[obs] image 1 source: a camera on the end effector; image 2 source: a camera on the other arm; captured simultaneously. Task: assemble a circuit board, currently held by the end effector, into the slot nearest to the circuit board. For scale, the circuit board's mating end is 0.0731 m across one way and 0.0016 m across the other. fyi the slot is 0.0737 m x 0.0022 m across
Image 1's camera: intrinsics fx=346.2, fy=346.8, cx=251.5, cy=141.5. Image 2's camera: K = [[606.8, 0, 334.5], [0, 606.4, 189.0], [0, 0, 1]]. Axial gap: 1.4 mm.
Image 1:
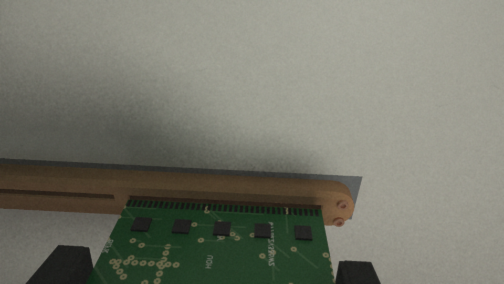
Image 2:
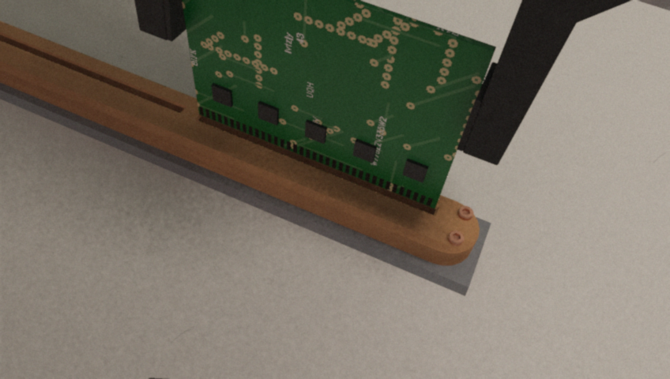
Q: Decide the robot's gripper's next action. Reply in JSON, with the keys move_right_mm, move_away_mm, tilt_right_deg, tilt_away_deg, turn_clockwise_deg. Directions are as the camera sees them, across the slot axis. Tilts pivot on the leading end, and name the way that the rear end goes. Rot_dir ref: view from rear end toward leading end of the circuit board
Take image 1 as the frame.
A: {"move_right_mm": 0.0, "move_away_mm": 0.2, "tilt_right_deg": 0, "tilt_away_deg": 0, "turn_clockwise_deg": 0}
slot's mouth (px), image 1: (224, 203)
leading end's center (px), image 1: (224, 205)
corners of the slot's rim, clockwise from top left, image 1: (131, 196), (319, 206), (318, 210), (132, 200)
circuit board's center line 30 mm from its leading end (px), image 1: (214, 273)
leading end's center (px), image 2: (313, 158)
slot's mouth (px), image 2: (313, 162)
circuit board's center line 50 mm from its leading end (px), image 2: (325, 12)
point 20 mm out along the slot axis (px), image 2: (316, 113)
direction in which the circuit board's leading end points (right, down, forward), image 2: [-0.08, 0.58, 0.81]
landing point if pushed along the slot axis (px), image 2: (313, 161)
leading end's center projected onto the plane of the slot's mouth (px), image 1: (224, 203)
